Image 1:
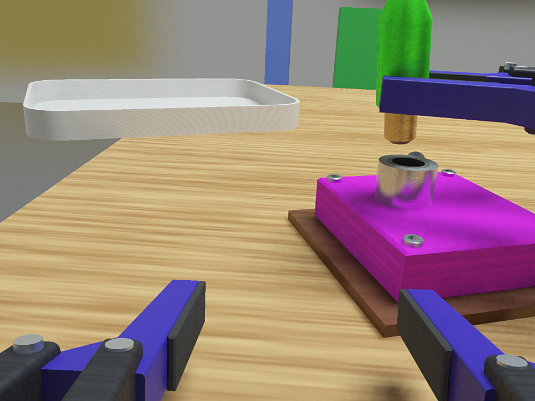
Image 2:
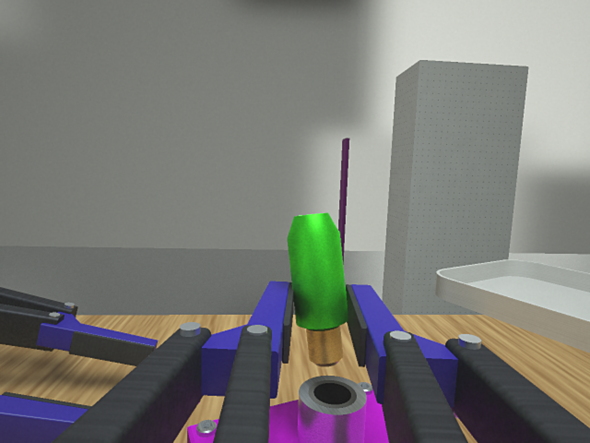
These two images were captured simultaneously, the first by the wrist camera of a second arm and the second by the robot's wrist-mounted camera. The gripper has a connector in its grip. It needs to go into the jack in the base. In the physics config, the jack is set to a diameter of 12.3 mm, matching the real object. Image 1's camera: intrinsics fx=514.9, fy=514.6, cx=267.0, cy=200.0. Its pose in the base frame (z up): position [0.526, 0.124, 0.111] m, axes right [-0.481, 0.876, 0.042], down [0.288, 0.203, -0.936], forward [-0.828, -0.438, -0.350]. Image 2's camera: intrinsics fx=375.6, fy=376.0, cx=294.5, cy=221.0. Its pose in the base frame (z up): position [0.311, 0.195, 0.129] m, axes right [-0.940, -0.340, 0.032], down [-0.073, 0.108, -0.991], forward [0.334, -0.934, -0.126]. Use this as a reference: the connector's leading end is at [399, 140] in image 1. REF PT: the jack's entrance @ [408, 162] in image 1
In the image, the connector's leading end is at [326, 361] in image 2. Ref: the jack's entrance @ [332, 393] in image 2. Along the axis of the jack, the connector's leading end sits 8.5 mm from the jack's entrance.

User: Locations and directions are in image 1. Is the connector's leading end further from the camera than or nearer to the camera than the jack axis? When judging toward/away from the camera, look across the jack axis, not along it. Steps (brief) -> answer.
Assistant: Image 1: leading end at [399, 140], jack at [408, 162]
Image 2: leading end at [326, 361], jack at [332, 393]
Let g be the gap along the axis, d the offset away from image 1's camera, and s the offset to the right in image 1
s ≈ -4.1 mm
In image 1 it looks 7.6 mm out along the axis: 0.97 g + 0.26 d = 7.6
In image 2 it looks -2.4 mm across the axis (right is positive): 1.0 d = -2.4
Solving: g = 8.5 mm, d = -2.4 mm
Answer: Nearer
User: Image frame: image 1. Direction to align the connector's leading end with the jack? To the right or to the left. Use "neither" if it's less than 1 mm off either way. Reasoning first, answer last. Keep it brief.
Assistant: Leading end at [399, 140], jack at [408, 162]
Gap along the axis ≈ 8.5 mm
Pushed straight in, it lands at [396, 162]
Its miss has a component of 11.4 px to the left
Scale that way ≈ 2.74 px/mm
Offset = 11.4 / 2.74 = 4.2 mm
Answer: Right
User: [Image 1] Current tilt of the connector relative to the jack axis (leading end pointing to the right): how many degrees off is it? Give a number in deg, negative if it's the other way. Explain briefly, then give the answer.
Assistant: Leading end at [399, 140]
30 mm back along its center line: [403, 58]
If it were straight, that would be at [411, 56]
The difference has a component of 7.3 px to the left
At about 2.98 px/mm, that's 7.3 / 2.98 = 2.4 mm
Its upper end leans asin(2.4 / 30) = 5° that way, so its leading end points to the right
Answer: 5
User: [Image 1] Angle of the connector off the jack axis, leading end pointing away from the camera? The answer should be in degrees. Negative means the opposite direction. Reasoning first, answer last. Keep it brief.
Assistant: If it were straight, the connector would be seen about 77° from end-on
It's seen about 69° from end-on
Its upper end leans 77 - 69 = 8° nearer to the camera, so its leading end points further from the camera
Answer: 8
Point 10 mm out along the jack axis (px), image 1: [411, 136]
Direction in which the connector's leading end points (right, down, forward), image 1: [0.08, 0.88, 0.46]
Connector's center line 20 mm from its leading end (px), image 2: [320, 302]
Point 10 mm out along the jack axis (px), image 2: [333, 364]
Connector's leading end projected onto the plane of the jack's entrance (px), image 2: [325, 385]
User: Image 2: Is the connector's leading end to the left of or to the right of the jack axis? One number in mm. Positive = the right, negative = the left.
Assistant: -2.4
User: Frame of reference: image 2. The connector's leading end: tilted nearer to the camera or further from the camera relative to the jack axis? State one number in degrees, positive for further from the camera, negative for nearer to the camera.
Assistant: -5
